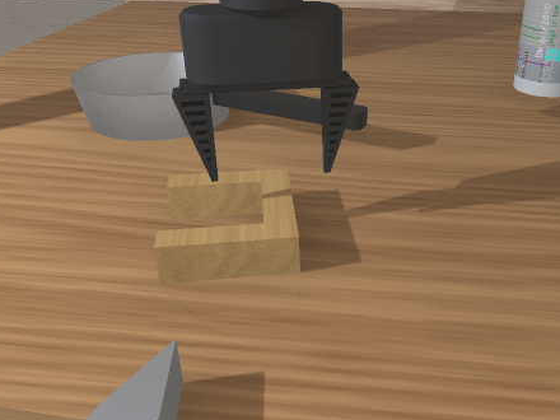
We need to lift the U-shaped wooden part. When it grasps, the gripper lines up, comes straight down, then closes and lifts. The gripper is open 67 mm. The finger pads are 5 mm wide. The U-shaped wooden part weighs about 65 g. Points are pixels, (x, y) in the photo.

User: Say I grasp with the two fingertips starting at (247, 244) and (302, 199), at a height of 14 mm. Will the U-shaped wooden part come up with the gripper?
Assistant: No
